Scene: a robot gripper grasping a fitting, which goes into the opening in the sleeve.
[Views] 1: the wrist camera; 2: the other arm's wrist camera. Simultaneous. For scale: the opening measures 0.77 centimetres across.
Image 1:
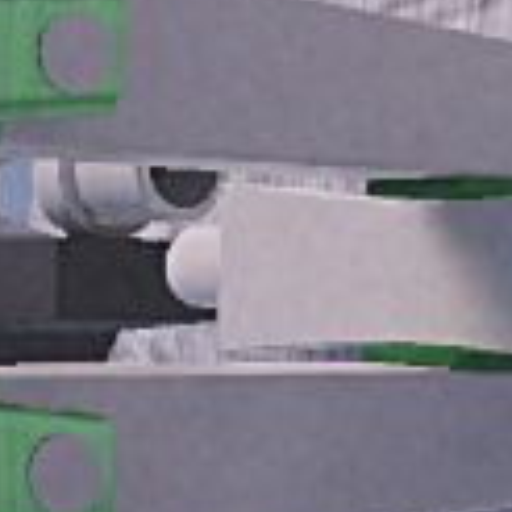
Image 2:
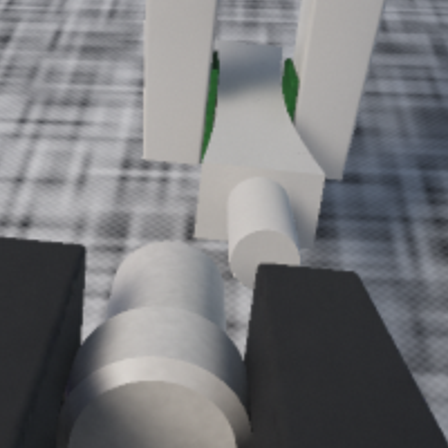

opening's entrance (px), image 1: (184, 167)
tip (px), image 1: (198, 266)
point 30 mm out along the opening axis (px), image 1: (350, 157)
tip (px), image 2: (265, 261)
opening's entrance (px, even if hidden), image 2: (169, 290)
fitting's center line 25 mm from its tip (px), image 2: (254, 171)
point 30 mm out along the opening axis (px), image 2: (180, 182)
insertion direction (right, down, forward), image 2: [0.01, 0.37, -0.93]
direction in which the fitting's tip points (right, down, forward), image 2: [0.01, 0.41, -0.91]
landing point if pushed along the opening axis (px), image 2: (269, 288)
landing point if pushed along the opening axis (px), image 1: (170, 265)
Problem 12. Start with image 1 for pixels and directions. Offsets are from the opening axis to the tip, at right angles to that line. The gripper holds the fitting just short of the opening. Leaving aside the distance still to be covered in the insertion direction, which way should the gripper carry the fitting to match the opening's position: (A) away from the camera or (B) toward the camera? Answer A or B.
A
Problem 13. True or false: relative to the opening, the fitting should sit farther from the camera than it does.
True
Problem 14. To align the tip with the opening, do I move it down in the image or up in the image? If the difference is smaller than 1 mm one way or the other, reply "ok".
up
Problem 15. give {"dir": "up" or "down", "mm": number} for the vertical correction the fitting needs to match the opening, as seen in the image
{"dir": "up", "mm": 9.0}
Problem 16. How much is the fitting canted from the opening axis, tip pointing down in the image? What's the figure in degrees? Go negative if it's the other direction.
0
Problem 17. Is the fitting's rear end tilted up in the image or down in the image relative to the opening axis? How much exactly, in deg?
0°
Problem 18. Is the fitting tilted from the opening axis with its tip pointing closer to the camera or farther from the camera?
farther
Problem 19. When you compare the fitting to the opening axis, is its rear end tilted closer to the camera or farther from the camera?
closer
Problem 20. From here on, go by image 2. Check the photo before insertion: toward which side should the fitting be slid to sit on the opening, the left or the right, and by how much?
The left, 9.2 mm
